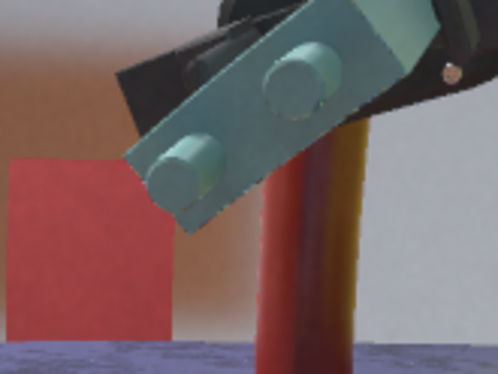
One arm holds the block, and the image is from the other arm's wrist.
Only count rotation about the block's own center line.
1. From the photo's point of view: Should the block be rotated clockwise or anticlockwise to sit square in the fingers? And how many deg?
clockwise, 19 degrees
